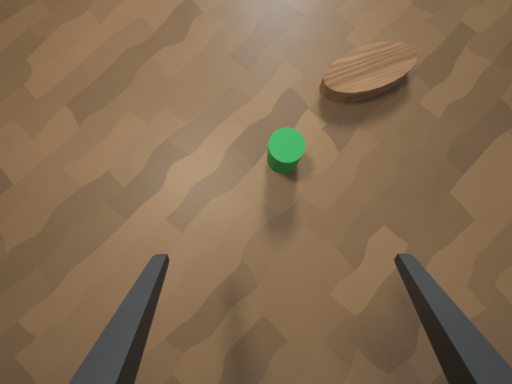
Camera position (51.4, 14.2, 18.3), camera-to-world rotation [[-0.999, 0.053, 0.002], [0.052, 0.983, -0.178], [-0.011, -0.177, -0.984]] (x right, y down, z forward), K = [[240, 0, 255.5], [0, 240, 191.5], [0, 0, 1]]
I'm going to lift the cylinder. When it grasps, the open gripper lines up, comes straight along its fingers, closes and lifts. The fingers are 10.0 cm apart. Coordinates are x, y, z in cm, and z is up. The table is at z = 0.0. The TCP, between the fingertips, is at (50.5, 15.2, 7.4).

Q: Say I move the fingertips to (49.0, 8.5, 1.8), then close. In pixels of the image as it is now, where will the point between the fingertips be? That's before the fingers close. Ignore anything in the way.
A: (287, 153)

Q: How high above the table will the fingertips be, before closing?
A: 1.8 cm

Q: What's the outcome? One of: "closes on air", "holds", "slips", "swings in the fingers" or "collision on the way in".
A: holds

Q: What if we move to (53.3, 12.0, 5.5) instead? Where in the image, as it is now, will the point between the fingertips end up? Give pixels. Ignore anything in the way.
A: (221, 196)

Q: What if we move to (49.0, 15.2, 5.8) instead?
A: (307, 252)

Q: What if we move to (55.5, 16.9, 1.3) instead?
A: (200, 279)

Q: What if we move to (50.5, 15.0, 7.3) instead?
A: (281, 252)
